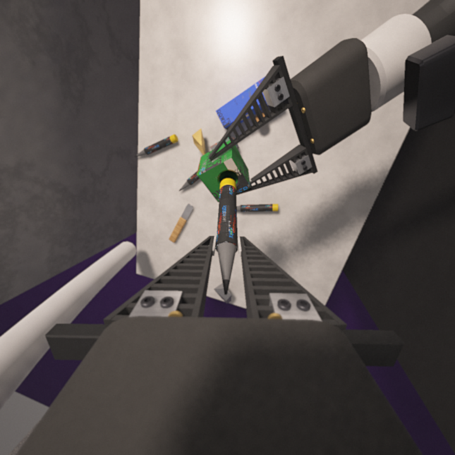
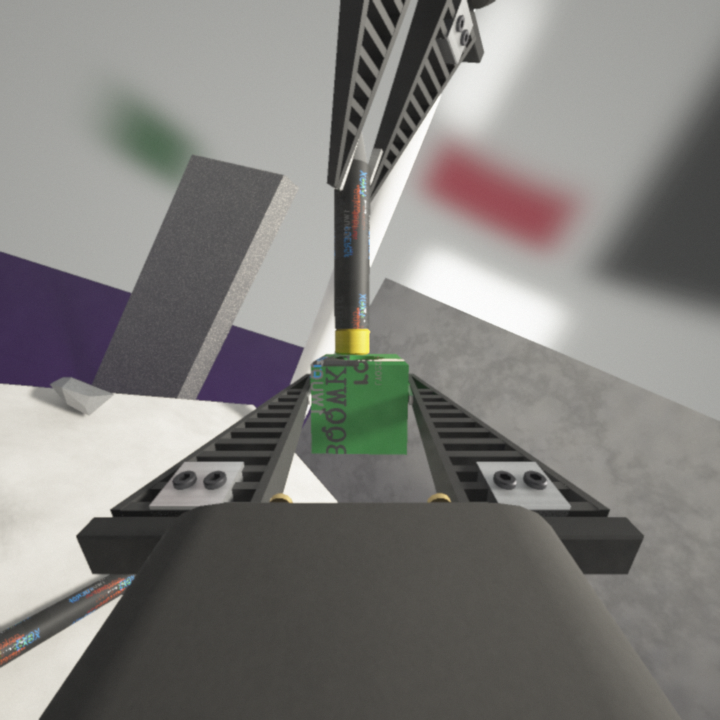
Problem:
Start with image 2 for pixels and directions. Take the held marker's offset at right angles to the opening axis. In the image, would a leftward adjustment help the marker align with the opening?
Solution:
No
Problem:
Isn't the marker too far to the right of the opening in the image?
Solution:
No
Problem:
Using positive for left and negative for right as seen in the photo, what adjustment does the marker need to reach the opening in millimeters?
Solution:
-4 mm
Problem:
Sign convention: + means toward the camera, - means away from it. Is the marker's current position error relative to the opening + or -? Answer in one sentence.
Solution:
The error is -.
